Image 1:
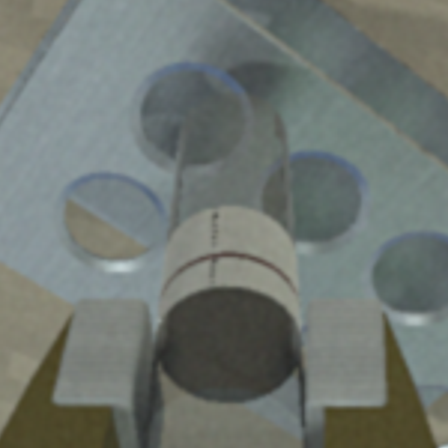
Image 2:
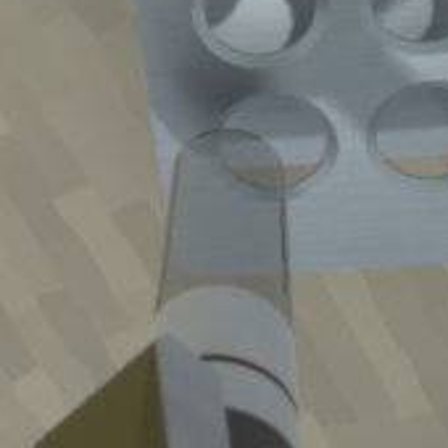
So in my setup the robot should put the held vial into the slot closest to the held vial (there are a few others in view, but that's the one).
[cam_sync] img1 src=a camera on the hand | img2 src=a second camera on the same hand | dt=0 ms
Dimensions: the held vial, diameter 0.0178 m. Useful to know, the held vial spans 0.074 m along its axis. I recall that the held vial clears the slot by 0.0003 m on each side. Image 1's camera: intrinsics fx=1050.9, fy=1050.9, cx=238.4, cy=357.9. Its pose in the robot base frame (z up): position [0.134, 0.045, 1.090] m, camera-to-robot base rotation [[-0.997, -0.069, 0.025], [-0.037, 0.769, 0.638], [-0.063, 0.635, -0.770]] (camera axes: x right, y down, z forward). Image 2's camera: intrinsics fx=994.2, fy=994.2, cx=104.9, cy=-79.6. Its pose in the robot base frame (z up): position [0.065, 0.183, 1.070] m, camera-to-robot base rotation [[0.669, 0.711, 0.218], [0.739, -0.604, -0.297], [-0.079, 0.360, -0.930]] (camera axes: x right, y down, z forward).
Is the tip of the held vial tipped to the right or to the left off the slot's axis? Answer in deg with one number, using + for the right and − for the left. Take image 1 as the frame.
-3
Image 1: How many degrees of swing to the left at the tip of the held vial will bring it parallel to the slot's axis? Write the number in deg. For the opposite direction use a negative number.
-3
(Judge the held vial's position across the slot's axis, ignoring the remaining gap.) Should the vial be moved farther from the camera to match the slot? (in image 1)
Yes
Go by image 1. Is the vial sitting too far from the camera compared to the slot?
No
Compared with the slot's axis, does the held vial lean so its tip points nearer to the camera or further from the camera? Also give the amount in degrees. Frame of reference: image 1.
2 degrees further
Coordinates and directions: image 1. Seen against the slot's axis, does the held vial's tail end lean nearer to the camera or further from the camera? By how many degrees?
2 degrees nearer
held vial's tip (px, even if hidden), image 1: x=233, y=140
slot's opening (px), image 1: x=191, y=122
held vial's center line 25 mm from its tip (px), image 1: x=231, y=219
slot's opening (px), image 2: x=273, y=148
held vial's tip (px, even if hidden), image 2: x=228, y=173
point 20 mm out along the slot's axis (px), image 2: x=283, y=223
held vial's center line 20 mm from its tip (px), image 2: x=225, y=255
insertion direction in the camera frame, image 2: [0.08, -0.36, 0.93]
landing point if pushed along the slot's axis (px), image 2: x=226, y=129
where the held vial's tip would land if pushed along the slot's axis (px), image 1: x=238, y=105
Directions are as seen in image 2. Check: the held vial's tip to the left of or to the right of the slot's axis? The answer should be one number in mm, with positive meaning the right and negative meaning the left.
-7.6
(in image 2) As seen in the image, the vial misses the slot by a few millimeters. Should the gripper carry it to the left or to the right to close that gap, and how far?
To the right, 7.6 mm
